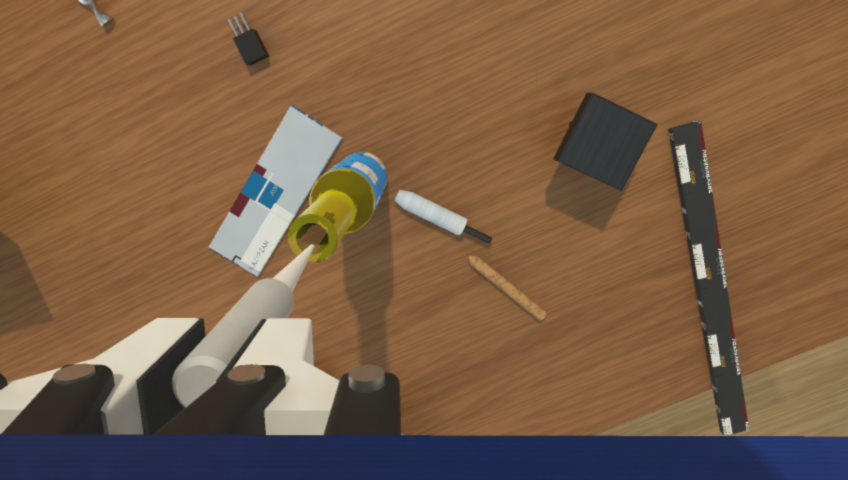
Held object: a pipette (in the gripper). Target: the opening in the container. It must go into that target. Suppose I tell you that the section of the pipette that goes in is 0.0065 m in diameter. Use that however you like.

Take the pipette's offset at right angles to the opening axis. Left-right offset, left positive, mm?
-1 mm
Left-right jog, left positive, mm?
1 mm
